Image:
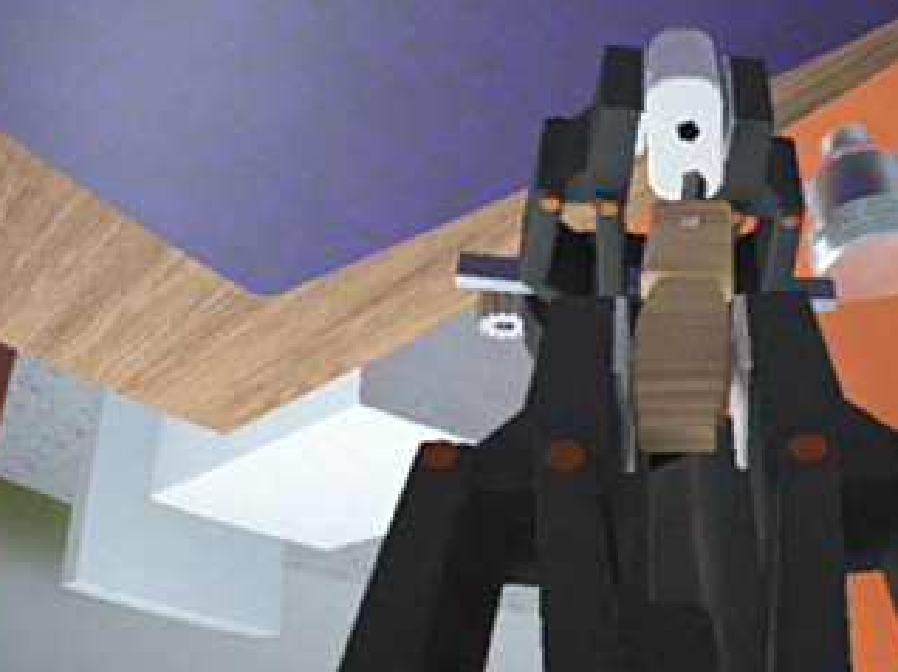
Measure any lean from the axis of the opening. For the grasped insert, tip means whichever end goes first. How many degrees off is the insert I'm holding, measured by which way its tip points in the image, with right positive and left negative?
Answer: 3°
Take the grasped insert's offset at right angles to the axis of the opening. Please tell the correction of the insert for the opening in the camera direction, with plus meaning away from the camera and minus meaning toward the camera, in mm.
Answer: -4.1 mm
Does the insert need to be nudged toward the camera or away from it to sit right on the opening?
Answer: Toward it
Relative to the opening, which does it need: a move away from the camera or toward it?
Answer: toward
